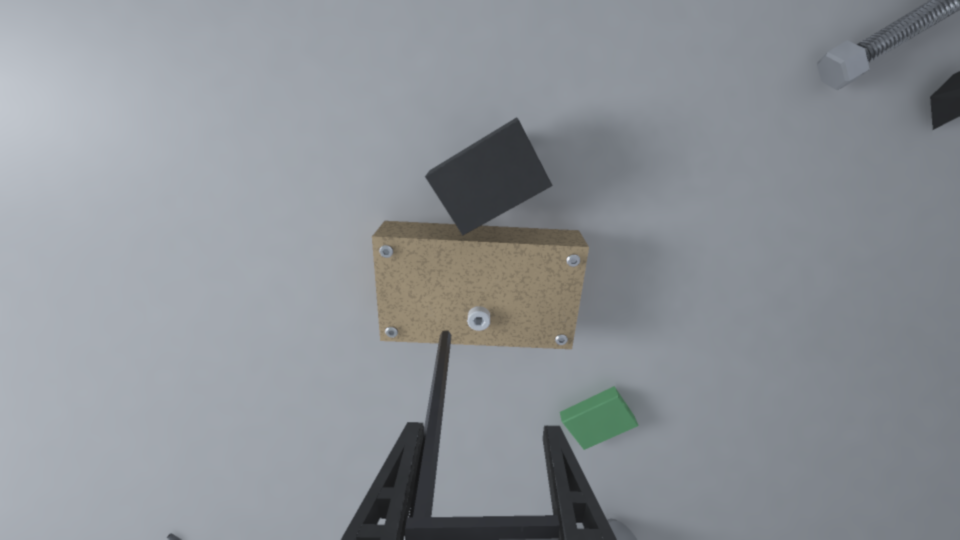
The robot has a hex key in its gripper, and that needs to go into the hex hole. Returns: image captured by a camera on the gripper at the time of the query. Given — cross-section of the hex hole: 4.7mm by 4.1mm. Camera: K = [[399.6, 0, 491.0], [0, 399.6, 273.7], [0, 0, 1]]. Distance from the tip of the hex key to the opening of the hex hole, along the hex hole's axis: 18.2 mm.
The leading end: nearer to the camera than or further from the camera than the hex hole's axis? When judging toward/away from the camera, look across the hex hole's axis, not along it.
nearer

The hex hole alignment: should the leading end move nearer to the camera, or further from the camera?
further

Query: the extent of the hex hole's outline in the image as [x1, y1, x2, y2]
[473, 317, 484, 325]

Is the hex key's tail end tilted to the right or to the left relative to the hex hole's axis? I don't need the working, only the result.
right

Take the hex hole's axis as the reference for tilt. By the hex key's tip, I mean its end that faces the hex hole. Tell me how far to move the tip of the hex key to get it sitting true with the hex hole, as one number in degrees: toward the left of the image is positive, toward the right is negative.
-1.7°

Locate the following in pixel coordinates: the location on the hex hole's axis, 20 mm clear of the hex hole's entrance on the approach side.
(477,351)

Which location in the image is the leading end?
(445,334)

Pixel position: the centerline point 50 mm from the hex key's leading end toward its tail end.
(431,434)

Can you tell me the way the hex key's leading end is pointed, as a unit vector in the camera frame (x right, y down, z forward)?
[-0.04, -0.34, 0.94]

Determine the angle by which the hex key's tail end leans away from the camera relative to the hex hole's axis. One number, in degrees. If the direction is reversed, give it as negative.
-5.4

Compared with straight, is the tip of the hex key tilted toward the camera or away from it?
The tip is tilted 5.4° away from the camera.

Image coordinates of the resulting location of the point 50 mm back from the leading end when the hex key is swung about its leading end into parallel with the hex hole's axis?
(424,448)

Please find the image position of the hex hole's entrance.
(478,321)

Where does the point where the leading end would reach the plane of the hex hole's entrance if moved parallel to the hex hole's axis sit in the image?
(450,309)
